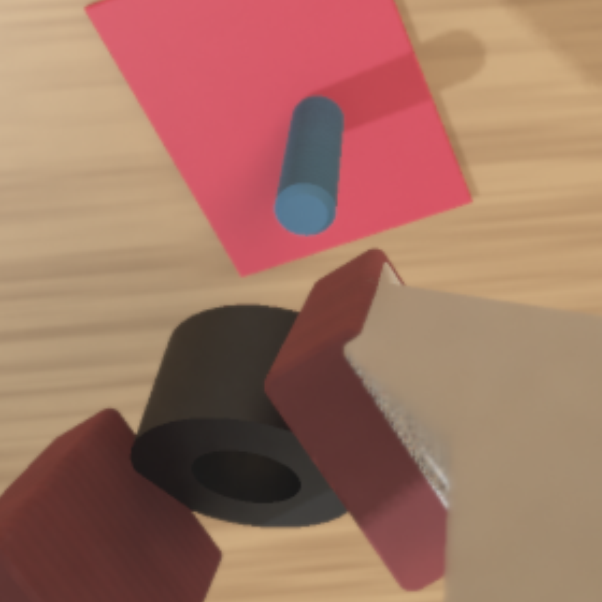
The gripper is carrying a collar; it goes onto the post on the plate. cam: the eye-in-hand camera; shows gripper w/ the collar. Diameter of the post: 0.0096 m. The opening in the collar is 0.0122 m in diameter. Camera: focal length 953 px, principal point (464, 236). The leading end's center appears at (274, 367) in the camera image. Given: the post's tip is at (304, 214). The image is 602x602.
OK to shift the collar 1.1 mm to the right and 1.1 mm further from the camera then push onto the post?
No. Tilt the collar's tail end 5 degrees to the right and 17 degrees nearer to the camera, pivoting on its leading end. Then make that move, and slide it straight on.
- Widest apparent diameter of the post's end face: 47 px
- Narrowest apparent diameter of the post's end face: 39 px
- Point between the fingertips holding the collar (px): (266, 425)
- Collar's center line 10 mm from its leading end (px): (255, 440)
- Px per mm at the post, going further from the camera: 5.5
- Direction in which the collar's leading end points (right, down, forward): [0.08, -0.75, 0.66]
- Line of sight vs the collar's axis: 58 degrees
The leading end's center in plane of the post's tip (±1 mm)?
No
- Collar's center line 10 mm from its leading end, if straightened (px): (265, 425)
